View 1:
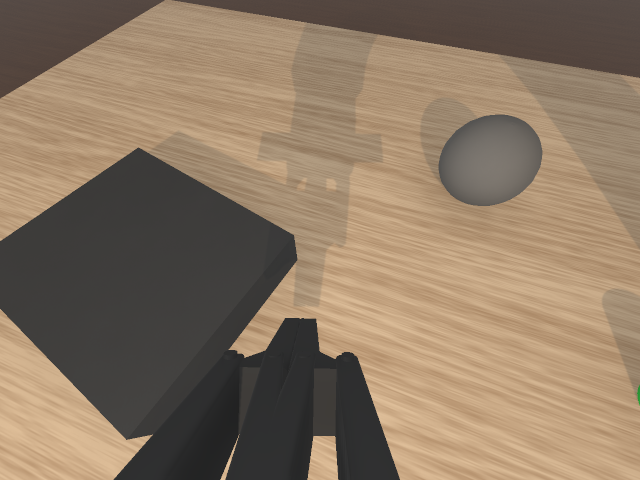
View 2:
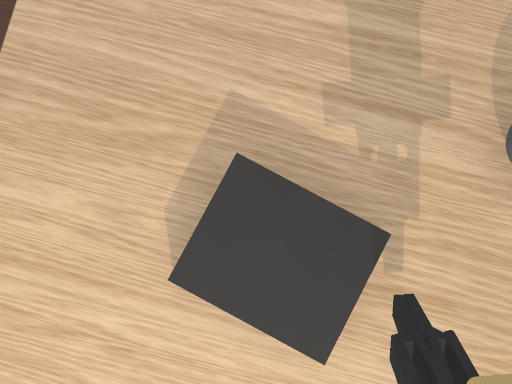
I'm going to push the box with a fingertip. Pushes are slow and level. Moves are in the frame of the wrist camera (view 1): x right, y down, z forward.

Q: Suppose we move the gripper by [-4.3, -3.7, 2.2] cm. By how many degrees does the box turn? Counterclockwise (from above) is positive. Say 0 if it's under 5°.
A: 11

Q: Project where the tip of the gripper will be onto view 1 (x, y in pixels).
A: [234, 266]
